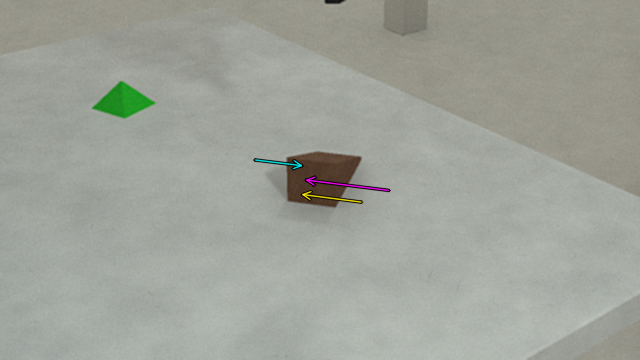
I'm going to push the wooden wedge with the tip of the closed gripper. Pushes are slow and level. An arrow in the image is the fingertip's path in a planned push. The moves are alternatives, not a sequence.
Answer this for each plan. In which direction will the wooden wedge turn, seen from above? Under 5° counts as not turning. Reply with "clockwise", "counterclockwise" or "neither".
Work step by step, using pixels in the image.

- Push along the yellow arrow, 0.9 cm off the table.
Center of mass: (321, 172)
Path: (361, 202) to (302, 194)
Looking along the push, its line passes 3.4 cm left of the center of mass.
Pushing on the left turns it clockwise.
Answer: clockwise

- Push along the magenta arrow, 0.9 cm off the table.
Center of mass: (321, 172)
Path: (388, 190) to (306, 180)
Looking along the push, its line passes 0.8 cm left of the center of mass.
Pushing on the left turns it clockwise.
Answer: clockwise
